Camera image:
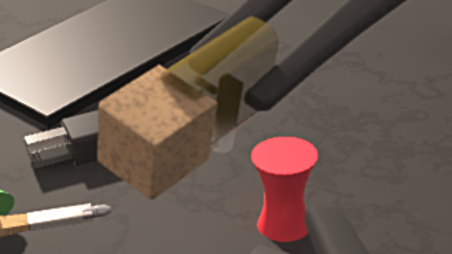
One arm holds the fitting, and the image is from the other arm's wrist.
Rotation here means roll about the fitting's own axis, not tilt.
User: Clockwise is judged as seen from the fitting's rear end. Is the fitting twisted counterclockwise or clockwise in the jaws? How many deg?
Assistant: clockwise, 5 degrees
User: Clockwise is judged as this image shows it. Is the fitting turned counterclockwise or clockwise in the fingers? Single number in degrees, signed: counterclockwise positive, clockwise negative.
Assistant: 5
